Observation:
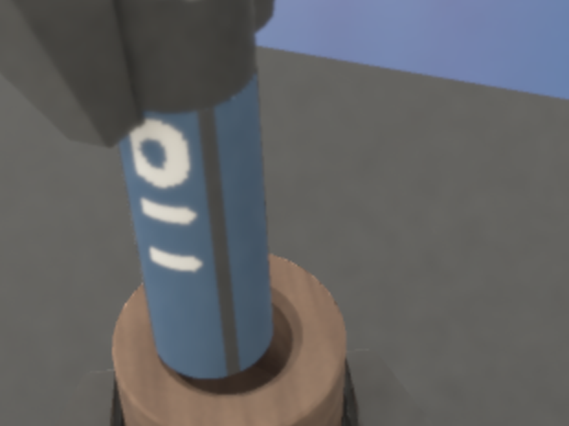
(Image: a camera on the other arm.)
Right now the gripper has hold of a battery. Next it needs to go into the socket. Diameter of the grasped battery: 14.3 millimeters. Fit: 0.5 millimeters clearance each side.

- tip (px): (213, 330)
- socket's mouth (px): (229, 333)
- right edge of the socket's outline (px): (292, 328)
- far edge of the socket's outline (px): (225, 284)
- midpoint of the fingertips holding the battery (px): (180, 80)
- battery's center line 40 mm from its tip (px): (178, 49)
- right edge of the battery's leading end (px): (273, 324)
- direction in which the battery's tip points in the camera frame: [0.05, 0.79, 0.62]
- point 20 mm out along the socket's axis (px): (221, 215)
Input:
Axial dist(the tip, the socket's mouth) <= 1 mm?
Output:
yes
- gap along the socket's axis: 0.9 mm
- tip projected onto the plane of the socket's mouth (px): (213, 335)
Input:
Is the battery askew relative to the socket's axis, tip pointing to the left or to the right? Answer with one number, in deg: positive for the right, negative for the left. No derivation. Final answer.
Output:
2
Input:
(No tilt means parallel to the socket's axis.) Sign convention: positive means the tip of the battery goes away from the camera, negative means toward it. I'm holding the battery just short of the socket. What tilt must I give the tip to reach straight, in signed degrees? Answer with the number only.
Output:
2
